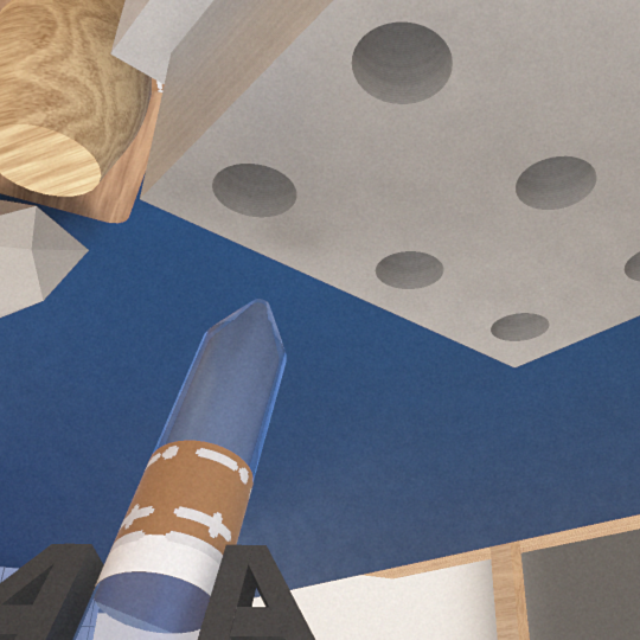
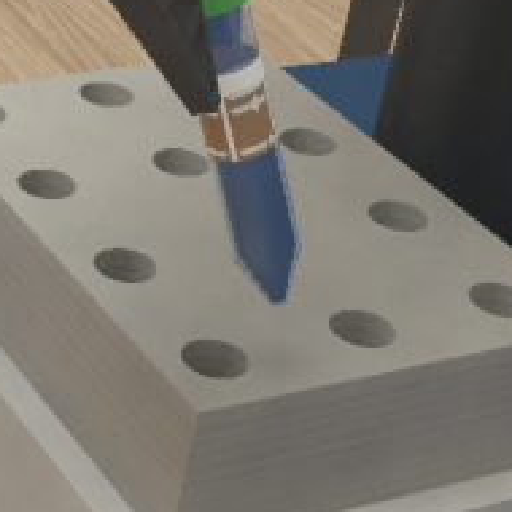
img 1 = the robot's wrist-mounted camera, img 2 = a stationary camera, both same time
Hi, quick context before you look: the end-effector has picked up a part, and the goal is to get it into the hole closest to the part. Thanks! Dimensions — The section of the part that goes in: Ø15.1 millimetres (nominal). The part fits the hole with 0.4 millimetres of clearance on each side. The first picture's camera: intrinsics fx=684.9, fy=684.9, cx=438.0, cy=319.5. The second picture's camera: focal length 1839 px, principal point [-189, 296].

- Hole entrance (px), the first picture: [255, 191]
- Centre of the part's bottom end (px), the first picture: [260, 306]
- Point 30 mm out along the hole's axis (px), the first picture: [240, 327]
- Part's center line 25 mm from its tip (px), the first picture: [227, 399]
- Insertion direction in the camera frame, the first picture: [-0.05, -0.87, 0.49]
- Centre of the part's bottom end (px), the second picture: [278, 301]
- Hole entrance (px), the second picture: [214, 358]
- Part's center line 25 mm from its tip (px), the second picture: [256, 206]
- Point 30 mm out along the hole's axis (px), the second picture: [238, 249]
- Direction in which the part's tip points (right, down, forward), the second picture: [0.31, 0.84, 0.46]
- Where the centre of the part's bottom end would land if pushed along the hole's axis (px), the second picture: [262, 371]
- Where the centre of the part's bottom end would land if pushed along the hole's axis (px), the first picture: [267, 226]
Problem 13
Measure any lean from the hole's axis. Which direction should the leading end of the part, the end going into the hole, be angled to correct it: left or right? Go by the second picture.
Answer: left
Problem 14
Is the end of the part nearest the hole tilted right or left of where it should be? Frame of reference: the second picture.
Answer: right
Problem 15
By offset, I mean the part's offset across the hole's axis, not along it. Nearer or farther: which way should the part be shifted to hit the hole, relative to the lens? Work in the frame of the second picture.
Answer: Farther
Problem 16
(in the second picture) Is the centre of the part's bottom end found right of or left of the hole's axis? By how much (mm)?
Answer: Right, 11.0 mm
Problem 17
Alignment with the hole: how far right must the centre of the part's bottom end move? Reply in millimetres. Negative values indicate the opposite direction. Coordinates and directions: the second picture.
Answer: -11.0
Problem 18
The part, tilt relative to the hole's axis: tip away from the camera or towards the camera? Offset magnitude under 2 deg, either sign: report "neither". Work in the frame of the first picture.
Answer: Away
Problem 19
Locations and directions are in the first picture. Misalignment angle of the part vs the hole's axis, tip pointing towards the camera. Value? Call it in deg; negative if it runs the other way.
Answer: -20
